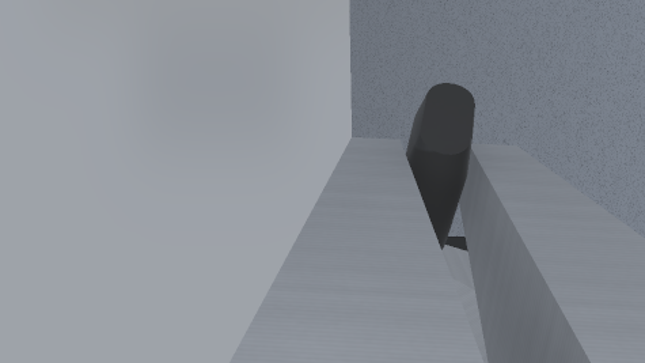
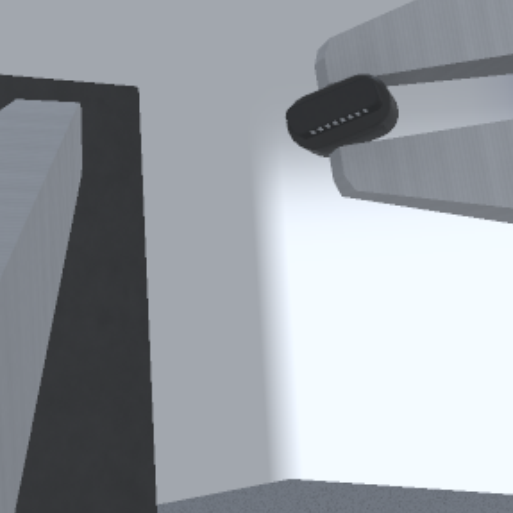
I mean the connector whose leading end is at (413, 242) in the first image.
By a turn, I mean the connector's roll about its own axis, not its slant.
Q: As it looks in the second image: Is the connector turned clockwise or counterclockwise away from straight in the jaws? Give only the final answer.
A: Counterclockwise

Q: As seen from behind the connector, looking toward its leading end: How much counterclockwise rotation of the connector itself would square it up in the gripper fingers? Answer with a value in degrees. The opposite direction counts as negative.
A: 12.5

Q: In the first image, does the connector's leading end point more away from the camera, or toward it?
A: Away

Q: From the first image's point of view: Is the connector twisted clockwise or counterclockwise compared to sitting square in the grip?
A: Clockwise

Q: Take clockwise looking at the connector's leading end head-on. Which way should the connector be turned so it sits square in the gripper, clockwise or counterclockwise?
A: Clockwise
